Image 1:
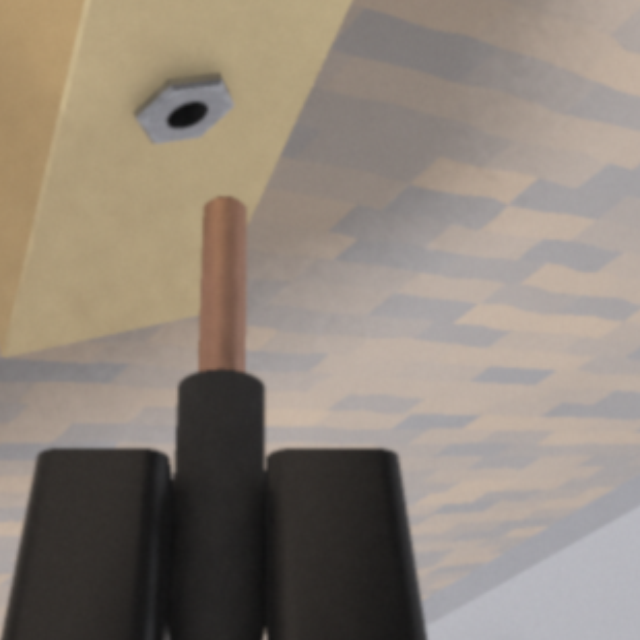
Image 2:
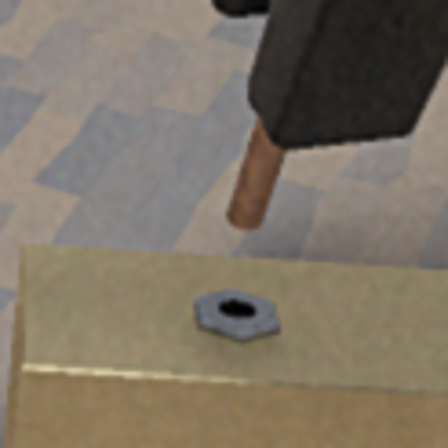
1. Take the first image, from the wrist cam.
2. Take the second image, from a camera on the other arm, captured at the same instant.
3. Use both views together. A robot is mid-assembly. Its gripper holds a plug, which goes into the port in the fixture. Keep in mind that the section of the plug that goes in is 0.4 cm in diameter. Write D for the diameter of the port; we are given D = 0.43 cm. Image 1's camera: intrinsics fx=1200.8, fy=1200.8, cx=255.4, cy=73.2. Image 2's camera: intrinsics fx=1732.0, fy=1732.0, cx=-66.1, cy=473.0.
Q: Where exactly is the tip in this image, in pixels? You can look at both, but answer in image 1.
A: (225, 204)
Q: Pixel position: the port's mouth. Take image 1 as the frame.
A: (187, 115)
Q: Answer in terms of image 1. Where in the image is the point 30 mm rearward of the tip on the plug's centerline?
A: (218, 537)
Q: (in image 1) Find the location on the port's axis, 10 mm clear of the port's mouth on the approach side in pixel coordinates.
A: (222, 198)
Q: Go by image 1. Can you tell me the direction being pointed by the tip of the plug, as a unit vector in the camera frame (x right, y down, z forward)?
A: [0.00, -0.77, 0.64]
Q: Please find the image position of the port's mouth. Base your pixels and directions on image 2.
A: (237, 309)
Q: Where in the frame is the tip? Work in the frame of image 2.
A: (243, 220)
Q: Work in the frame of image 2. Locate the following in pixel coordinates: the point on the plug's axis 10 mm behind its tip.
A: (264, 156)
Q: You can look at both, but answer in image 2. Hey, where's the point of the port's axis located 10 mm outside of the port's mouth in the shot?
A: (251, 229)
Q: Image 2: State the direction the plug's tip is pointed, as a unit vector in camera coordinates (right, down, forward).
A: [-0.07, 0.53, 0.84]
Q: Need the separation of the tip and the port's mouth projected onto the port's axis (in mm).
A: 11.3 mm
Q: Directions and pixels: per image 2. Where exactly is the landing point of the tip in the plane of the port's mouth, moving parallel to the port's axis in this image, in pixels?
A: (227, 311)
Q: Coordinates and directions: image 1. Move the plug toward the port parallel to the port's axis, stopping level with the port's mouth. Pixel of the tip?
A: (184, 108)
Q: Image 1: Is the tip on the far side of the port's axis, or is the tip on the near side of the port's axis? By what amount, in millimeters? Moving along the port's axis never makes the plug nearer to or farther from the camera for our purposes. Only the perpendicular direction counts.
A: Near side, 1.3 mm
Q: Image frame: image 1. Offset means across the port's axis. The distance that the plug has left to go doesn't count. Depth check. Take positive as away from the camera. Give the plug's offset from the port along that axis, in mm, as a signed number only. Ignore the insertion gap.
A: -1.3
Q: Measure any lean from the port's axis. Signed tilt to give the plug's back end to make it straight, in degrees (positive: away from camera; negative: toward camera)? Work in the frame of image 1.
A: +8°
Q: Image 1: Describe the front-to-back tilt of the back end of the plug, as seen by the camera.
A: Leaning toward the camera
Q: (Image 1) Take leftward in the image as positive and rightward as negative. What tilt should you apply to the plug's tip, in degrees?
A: 20°
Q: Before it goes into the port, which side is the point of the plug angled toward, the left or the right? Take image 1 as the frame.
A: It's angled toward the right.
